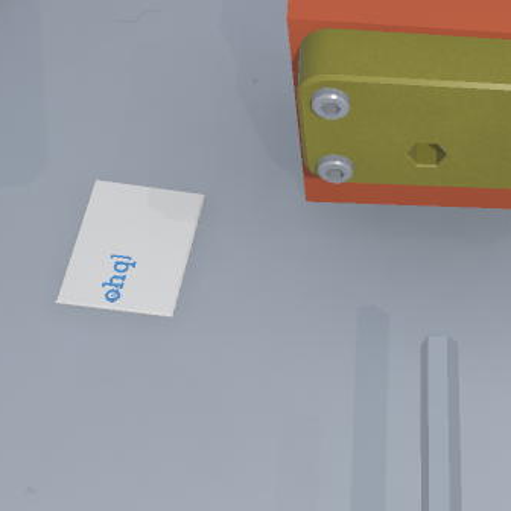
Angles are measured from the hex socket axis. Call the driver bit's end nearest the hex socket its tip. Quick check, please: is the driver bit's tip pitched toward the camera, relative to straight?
No
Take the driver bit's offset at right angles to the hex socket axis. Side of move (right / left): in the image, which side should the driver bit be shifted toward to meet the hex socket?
Left
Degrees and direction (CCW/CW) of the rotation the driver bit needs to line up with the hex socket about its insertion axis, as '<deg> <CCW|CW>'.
8 CW
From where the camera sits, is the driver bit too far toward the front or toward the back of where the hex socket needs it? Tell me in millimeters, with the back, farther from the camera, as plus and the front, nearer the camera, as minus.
-4.8 mm
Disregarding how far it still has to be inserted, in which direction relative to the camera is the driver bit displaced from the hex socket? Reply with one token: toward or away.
toward
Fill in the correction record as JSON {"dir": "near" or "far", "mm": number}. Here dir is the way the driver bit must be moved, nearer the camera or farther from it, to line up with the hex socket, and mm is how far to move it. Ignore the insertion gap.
{"dir": "far", "mm": 4.8}
